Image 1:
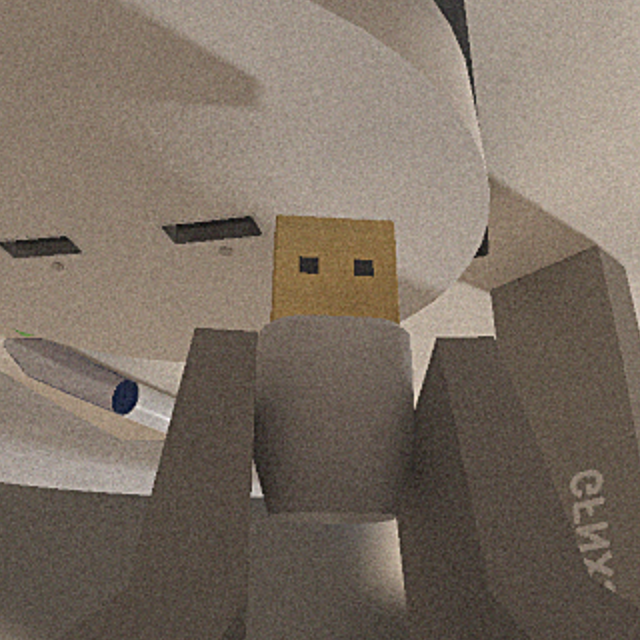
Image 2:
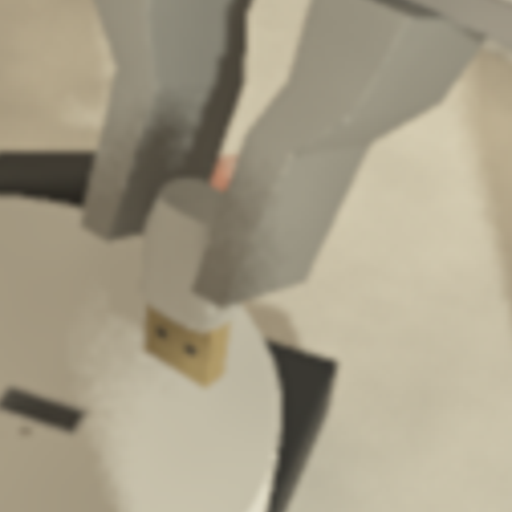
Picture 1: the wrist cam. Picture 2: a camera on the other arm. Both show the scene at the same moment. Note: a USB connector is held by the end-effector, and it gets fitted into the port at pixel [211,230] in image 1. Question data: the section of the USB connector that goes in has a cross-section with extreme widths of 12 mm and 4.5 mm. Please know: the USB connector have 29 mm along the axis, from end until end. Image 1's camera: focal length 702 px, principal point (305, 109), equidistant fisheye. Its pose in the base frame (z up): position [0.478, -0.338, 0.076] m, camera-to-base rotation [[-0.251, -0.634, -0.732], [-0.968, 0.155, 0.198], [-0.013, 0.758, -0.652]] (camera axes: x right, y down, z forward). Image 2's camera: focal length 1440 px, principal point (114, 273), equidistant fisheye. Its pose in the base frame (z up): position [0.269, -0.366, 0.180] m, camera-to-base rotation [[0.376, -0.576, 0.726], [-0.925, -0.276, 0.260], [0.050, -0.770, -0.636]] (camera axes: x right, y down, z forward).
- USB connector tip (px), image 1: (333, 227)
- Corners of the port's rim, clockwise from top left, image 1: (160, 225), (251, 215), (263, 234), (175, 244)
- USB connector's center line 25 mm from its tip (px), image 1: (333, 470)
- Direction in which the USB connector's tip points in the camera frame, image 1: [0.02, -0.76, 0.65]
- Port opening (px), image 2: (40, 409)
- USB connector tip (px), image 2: (183, 363)
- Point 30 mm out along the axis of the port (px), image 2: (44, 250)
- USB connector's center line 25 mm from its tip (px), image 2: (196, 226)
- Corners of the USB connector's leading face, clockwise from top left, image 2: (141, 351), (161, 336), (225, 375), (205, 390)
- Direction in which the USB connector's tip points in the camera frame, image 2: [-0.04, 0.77, 0.64]
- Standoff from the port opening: 8.0 mm
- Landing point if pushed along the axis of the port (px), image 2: (178, 402)
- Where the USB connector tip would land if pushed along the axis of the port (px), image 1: (332, 165)
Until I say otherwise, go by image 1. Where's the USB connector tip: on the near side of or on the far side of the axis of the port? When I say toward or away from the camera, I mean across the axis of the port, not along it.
Near side
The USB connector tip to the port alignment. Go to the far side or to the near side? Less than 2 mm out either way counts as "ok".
Far side
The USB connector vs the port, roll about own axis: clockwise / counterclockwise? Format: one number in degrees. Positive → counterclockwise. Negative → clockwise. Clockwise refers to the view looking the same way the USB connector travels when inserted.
-19.2
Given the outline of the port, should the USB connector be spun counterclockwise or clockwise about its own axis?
Counterclockwise
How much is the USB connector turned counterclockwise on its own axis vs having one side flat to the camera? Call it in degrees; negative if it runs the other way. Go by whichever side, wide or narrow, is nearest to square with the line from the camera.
-6.7
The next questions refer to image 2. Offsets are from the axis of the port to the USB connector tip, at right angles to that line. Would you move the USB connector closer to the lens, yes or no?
Yes
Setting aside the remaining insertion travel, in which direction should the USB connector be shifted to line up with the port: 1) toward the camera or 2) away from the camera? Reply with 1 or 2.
1
